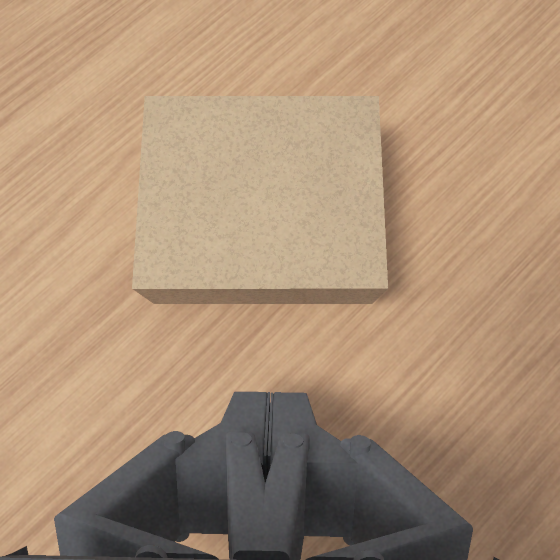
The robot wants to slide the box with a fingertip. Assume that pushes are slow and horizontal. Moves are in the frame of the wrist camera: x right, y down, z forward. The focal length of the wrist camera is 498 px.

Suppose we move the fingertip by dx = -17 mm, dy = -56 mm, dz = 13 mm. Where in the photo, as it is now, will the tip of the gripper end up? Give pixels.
(213, 227)

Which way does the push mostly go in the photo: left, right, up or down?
up

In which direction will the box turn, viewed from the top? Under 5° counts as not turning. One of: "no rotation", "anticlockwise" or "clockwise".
clockwise
